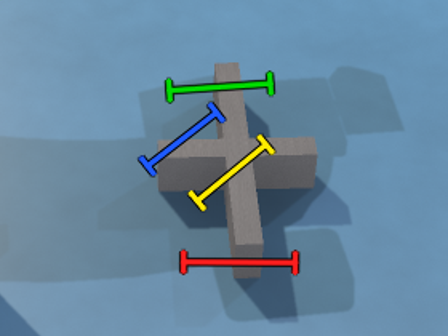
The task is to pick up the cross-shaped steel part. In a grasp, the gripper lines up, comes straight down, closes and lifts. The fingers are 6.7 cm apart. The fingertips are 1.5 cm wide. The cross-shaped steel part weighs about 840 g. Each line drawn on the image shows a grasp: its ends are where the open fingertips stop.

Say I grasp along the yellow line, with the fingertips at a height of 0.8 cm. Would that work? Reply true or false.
true
